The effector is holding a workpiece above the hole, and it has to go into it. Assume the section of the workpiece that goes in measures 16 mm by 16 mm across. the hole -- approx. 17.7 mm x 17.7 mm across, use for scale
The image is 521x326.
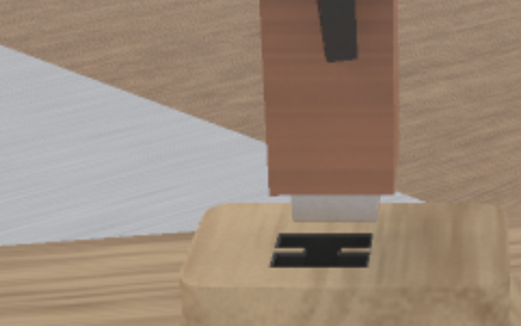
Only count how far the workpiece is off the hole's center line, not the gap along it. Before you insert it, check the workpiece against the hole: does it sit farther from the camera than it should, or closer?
Closer

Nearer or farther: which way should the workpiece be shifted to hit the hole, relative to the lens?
Farther

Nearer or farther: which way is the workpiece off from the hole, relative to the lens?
Nearer

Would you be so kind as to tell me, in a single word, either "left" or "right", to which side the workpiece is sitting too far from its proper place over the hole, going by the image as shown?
right
